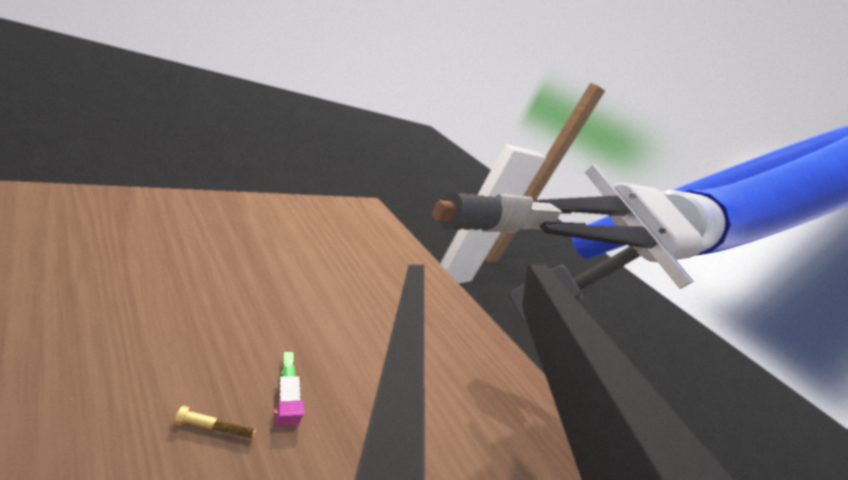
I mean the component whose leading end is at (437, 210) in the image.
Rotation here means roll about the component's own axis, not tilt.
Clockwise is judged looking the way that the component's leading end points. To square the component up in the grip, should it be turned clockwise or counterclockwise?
Counterclockwise
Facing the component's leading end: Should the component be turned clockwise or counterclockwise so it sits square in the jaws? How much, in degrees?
Clockwise, 18 degrees
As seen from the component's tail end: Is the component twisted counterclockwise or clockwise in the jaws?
Clockwise
